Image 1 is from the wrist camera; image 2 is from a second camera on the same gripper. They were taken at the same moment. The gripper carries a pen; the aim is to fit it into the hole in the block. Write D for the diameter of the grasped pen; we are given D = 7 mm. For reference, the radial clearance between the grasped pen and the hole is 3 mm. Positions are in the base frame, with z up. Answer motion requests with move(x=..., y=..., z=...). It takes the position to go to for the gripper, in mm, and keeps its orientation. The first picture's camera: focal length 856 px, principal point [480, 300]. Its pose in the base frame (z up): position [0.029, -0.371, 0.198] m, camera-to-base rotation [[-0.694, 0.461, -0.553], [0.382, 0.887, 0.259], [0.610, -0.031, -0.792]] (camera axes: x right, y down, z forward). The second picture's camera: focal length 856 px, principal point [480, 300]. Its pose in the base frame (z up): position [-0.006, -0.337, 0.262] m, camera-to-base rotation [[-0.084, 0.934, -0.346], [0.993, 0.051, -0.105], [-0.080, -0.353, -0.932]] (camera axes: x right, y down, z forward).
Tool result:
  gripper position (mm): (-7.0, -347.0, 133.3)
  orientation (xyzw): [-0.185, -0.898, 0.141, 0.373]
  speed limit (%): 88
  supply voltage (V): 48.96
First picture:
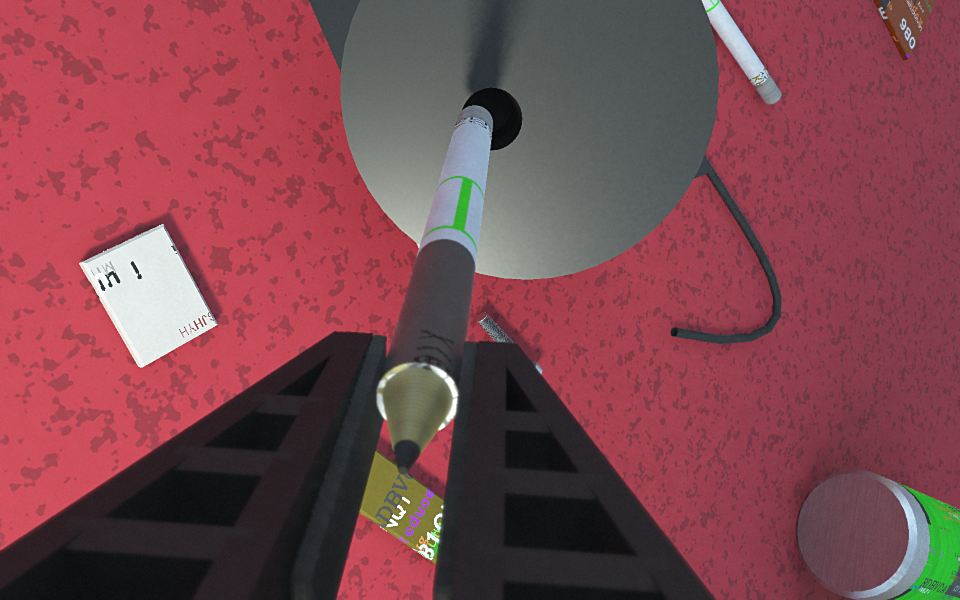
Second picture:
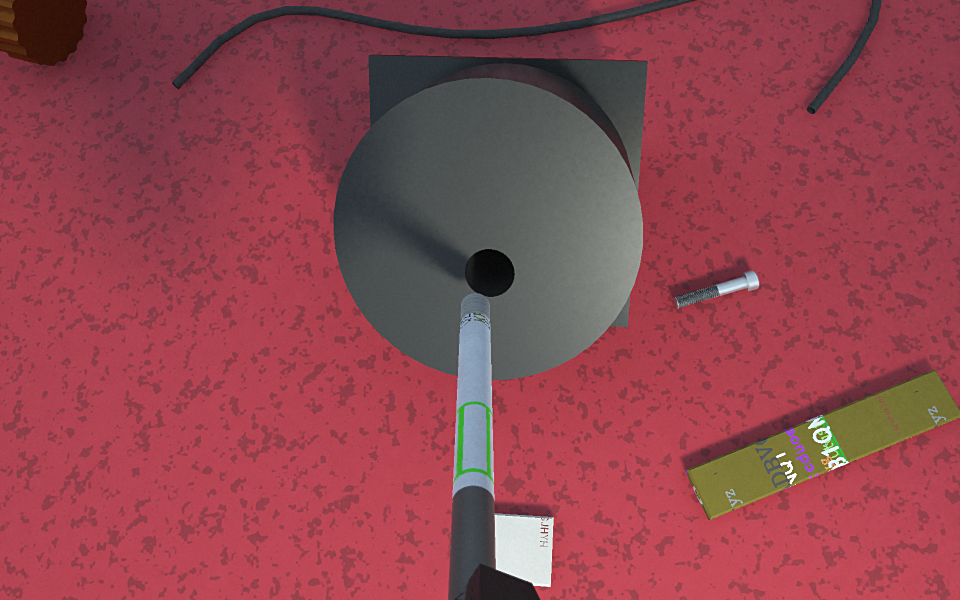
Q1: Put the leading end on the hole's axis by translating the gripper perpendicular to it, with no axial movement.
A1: move(x=-9.5, y=-345.2, z=135.4)
